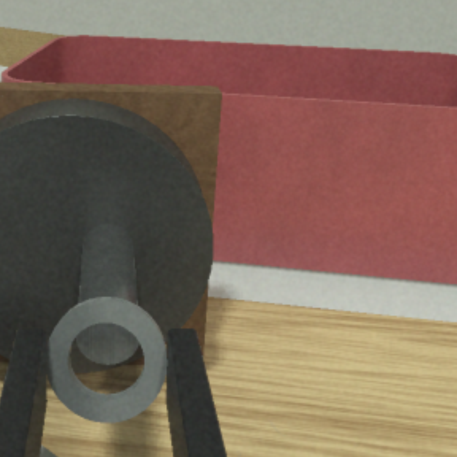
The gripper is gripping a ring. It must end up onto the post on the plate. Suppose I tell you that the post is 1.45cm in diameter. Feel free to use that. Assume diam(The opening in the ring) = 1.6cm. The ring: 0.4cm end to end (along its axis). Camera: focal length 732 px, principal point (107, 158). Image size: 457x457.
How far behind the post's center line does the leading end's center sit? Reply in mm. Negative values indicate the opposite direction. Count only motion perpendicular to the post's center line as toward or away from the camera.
-1.1

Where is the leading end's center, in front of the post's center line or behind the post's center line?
in front

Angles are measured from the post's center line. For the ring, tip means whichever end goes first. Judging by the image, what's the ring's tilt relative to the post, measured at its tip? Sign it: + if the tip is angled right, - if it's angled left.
4°

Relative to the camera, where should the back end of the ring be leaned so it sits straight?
Away from the camera

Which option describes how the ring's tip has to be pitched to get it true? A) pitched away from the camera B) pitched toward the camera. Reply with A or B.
B

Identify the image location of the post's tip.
(108, 337)

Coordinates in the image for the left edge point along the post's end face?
(75, 336)

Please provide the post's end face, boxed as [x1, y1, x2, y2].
[76, 308, 140, 364]

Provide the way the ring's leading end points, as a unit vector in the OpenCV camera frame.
[0.07, 0.02, 1.00]

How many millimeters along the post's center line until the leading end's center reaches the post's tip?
9.2 mm

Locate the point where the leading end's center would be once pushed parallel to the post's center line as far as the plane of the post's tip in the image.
(107, 332)
